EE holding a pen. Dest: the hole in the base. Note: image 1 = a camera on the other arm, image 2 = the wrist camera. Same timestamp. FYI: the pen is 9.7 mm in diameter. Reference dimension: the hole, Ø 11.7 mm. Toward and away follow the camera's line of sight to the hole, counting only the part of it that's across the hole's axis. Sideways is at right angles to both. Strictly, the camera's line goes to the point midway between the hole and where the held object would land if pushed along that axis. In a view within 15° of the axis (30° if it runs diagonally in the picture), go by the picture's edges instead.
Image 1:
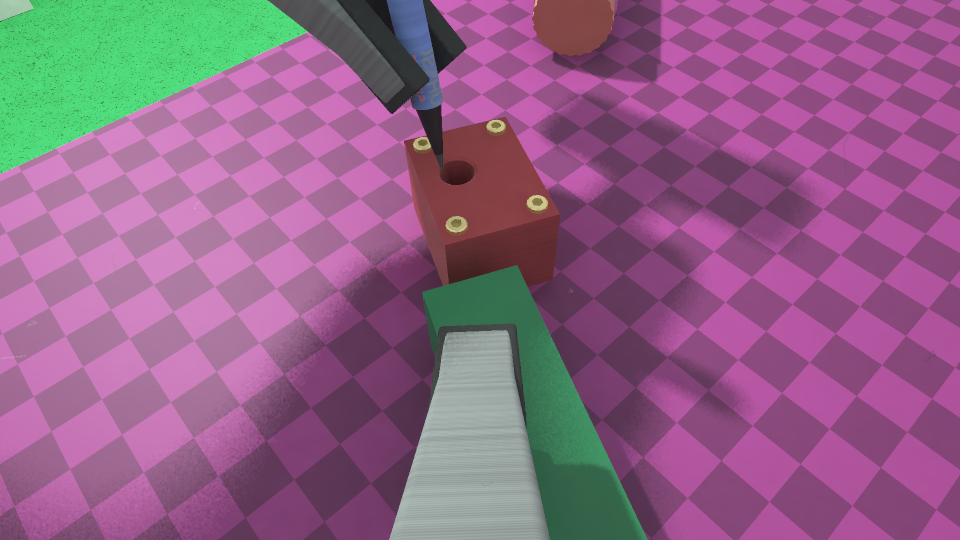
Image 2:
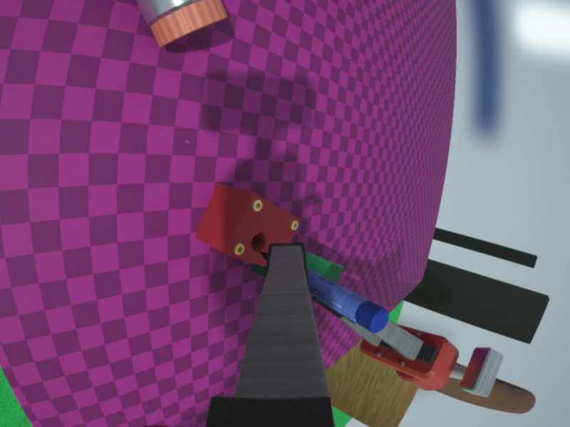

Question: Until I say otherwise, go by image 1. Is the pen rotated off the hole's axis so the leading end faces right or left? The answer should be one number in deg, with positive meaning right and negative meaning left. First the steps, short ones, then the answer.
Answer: Leading end at (442, 168)
50 mm back along its center line: (406, 9)
If it were straight, that would be at (428, 28)
The difference has a component of 21.3 px left
At about 3.7 px/mm, that's 21.3 / 3.7 = 5.8 mm
Its tail end leans asin(5.8 / 50) = 7° that way, so its leading end points right
Final answer: 7
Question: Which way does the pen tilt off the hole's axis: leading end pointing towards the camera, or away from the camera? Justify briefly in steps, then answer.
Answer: If it were straight, the pen would be seen about 47° from end-on
It's seen about 63° from end-on
Its tail end leans 63 - 47 = 16° away from the camera, so its leading end points towards the camera
Final answer: Towards
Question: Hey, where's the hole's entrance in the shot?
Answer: (456, 170)
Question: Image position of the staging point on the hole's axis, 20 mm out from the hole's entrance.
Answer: (453, 122)
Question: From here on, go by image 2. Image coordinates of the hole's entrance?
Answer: (259, 242)
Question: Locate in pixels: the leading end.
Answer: (259, 251)
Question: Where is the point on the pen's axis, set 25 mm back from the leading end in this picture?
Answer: (281, 264)
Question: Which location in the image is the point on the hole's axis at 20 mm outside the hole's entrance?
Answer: (284, 253)
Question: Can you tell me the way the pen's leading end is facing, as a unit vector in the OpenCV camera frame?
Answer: [-0.53, -0.17, 0.83]
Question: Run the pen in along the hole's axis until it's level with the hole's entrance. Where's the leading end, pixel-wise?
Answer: (256, 250)
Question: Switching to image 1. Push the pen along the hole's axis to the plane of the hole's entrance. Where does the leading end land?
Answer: (442, 174)
